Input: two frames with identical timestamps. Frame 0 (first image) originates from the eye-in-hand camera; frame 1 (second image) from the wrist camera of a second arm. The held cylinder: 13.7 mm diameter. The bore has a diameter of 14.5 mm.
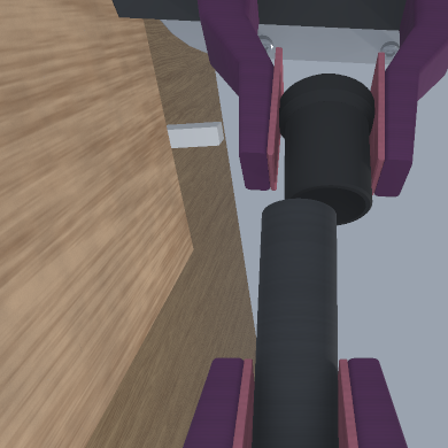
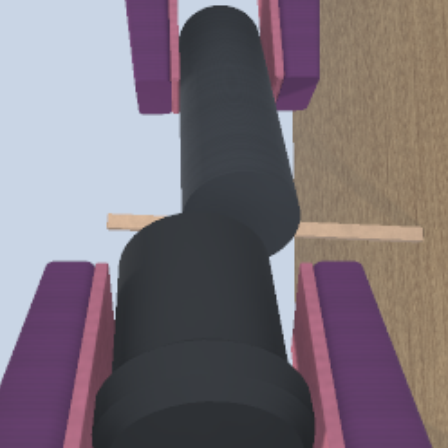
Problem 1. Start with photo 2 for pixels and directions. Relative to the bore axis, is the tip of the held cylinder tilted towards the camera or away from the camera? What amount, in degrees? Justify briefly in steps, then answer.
Tip at [241, 219]
30 mm back along its center line: [225, 91]
If it were straight, that would be at [222, 90]
The difference has a component of 1.7 px away from the camera
At about 5.8 px/mm, that's 1.7 / 5.8 = 0.3 mm
Its rear end leans asin(0.3 / 30) = 1° that way, so its tip points towards the camera
Final answer: 1 deg towards
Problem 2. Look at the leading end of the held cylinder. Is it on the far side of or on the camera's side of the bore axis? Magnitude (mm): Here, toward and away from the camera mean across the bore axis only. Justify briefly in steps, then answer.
Photo 2: tip at [241, 219], bore at [194, 267]
Photo 1: tip at [299, 217], bore at [328, 207]
Let g be the gap along the axis, d the offset away from photo 2's camera, and s the offset to the right in photo 2
s ≈ 5.9 mm
In photo 2 it looks 5.1 mm out along the axis: 0.69 g - 0.72 d + 0.04 s = 5.1
In photo 1 it looks 1.5 mm out along the axis: 0.88 g + 0.47 d - 0.08 s = 1.5
Solving: g = 3.9 mm, d = -3.0 mm
Final answer: 3.0 mm to the camera's side
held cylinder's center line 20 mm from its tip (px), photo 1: [297, 323]
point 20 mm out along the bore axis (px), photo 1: [329, 306]
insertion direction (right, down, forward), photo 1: [0.00, -0.95, 0.30]
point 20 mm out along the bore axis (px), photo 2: [188, 164]
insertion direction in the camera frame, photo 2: [0.05, 0.56, -0.82]
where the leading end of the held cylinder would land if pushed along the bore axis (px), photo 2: [244, 242]
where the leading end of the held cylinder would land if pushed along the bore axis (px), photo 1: [299, 198]
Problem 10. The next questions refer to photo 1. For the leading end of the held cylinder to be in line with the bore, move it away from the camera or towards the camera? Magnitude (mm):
3.8 mm away
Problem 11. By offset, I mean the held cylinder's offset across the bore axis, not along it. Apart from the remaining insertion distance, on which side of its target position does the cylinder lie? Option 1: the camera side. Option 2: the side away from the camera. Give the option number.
1
